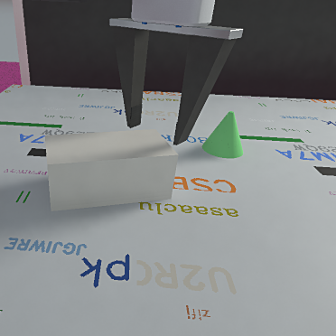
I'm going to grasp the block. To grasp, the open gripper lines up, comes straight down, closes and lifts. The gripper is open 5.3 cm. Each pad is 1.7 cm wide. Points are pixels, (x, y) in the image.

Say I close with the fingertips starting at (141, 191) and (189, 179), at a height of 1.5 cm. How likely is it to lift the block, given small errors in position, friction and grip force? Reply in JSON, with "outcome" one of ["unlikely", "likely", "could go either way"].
{"outcome": "unlikely"}
